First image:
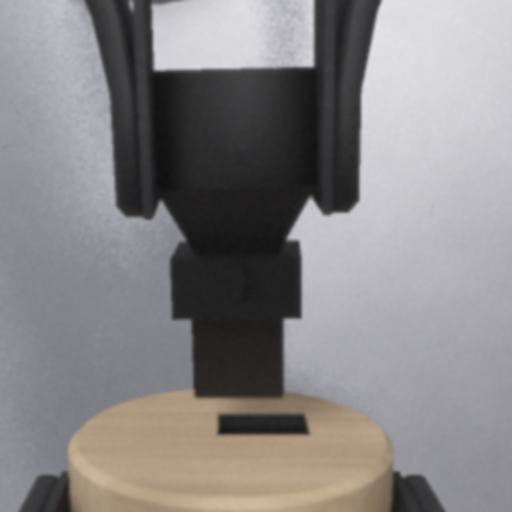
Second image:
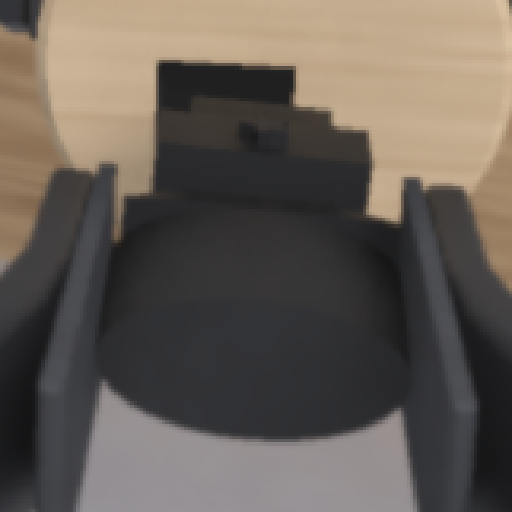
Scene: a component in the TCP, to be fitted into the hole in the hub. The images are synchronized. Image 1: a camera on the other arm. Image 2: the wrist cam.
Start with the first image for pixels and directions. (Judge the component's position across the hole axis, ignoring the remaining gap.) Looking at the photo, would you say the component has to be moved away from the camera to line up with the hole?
No

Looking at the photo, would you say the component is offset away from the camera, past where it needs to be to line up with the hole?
Yes

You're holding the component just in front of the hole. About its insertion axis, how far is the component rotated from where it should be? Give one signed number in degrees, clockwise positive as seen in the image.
+3°

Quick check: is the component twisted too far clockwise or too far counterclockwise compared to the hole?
clockwise

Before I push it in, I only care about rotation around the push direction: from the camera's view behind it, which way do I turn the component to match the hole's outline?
Counterclockwise

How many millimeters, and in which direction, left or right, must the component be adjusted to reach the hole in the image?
3.9 mm, right

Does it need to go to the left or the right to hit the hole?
right

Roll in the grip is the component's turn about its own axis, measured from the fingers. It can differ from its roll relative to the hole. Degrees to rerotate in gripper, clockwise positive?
-3°

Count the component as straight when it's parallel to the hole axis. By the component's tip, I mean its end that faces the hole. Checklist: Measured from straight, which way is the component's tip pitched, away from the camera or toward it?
The tip is pitched 2° away from the camera.
